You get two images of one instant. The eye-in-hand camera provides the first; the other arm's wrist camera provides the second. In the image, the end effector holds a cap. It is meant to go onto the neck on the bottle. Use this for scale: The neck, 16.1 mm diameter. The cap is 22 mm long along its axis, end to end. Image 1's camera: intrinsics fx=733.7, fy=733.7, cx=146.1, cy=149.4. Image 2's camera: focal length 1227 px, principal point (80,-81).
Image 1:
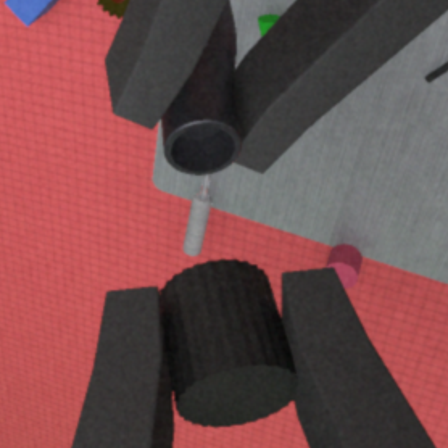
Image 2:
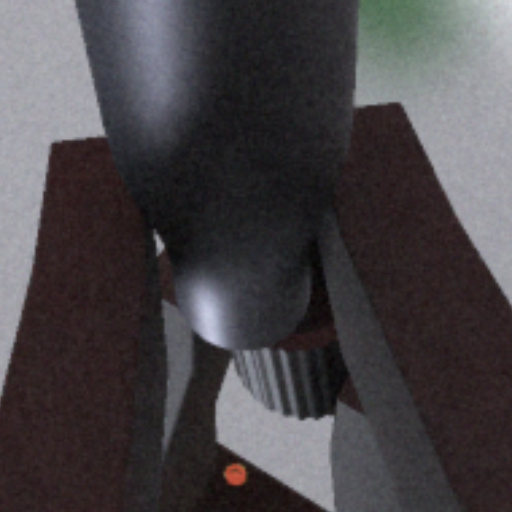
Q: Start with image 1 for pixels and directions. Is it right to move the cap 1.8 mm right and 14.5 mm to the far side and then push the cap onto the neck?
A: No. That move goes the wrong way. Tilt the cap's tail end 5.2° left, pivoting on its leading end. Move the cap 1.8 mm right and 14.5 mm to the near side. Then push it straight on.
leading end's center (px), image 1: (213,293)
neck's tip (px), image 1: (202,149)
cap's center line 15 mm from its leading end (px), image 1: (230,363)
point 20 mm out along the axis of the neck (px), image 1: (213,227)
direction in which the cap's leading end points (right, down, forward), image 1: [-0.14, -0.70, 0.70]
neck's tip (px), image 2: (242,286)
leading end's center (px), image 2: (292,277)
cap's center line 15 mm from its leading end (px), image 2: (301,327)
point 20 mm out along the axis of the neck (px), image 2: (248,354)
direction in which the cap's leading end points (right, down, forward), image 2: [-0.21, -0.70, -0.69]
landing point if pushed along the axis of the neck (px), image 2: (290,187)
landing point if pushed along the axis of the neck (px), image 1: (200,196)
